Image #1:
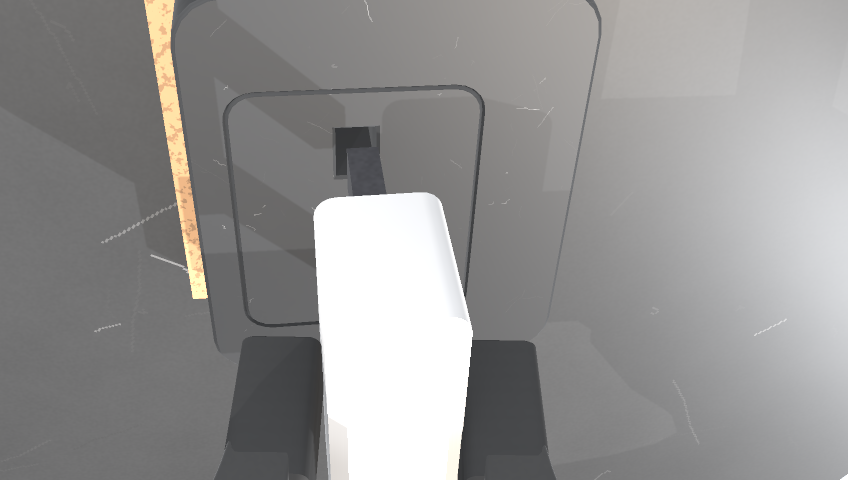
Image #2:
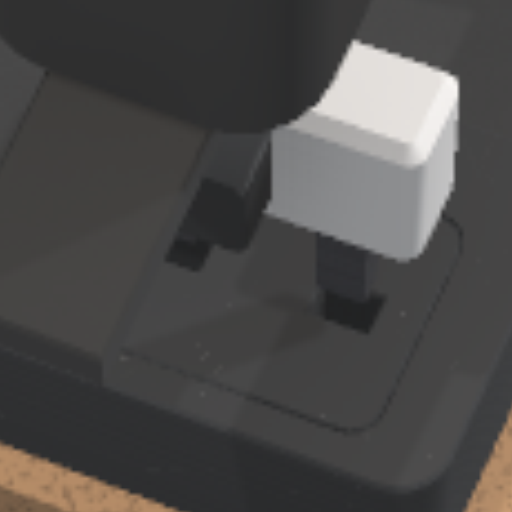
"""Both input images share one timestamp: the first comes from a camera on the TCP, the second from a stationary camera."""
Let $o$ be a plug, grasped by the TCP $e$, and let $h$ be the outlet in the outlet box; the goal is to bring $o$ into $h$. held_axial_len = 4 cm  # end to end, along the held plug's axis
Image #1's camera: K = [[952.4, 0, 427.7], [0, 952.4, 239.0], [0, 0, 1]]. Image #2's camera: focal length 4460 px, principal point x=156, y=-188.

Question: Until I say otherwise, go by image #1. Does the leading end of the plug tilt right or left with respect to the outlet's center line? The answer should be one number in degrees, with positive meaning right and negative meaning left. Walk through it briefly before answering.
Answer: Leading end at x=362, y=229
30 mm back along its center line: x=387, y=401
If it were straight, that would be at x=387, y=401
The difference has a component of 0.0 px left
At about 8.83 px/mm, that's 0.0 / 8.83 = 0.0 mm
Its back end leans asin(0.0 / 30) = 0° that way
Answer: 0
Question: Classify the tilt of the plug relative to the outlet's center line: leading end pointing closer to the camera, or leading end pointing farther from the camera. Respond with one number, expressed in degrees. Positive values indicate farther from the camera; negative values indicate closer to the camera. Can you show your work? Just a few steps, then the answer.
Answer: If it were straight, the plug would be seen about 41° from end-on
It's seen about 41° from end-on
Its back end leans 41 - 41 = 0°
Answer: 0
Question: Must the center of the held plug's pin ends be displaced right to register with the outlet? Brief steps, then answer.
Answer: Leading end at x=362, y=229, outlet at x=356, y=217
Gap along the axis ≈ 3.2 mm
Pushed straight in, it lands at x=360, y=214
Its miss has a component of 4.4 px right
Scale that way ≈ 7.19 px/mm
Offset = 4.4 / 7.19 = 0.6 mm
Answer: No
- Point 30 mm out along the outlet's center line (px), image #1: x=379, y=382
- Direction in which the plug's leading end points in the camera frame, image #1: [-0.14, -0.66, 0.74]
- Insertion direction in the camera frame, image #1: [-0.14, -0.66, 0.74]
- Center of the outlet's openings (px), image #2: x=261, y=273
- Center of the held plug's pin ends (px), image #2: x=260, y=254
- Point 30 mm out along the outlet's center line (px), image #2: x=263, y=128
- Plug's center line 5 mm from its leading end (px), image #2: x=261, y=230
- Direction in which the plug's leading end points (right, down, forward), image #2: [0.01, 0.64, 0.77]
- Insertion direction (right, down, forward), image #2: [0.01, 0.64, 0.77]
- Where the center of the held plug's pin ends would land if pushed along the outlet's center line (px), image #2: x=260, y=269
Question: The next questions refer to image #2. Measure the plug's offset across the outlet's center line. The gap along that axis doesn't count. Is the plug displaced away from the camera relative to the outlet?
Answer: Yes
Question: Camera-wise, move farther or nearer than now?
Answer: Nearer
